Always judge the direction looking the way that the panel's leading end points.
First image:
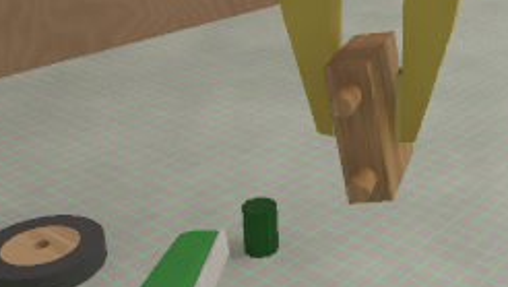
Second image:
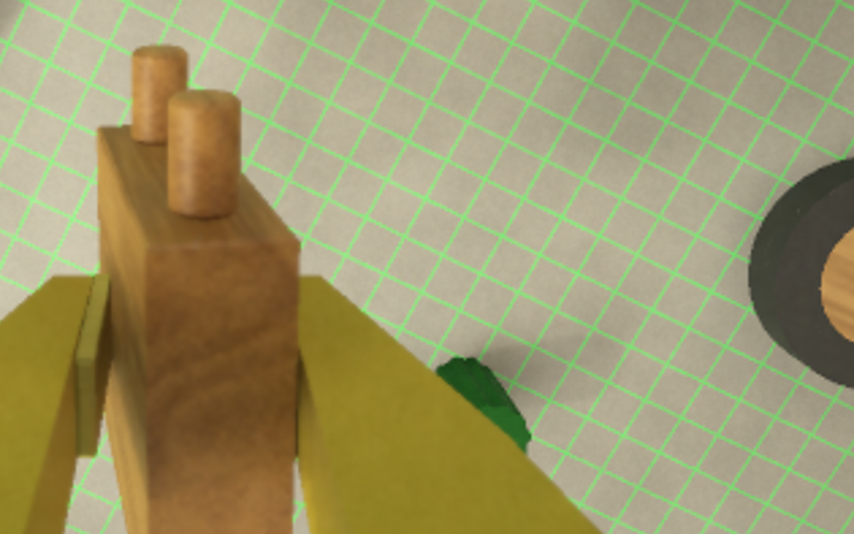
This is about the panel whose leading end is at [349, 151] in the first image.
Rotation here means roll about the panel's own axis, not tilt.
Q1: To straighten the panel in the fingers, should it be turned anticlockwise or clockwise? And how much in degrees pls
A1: 11° anticlockwise
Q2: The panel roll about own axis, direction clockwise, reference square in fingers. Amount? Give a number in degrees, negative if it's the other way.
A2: 11
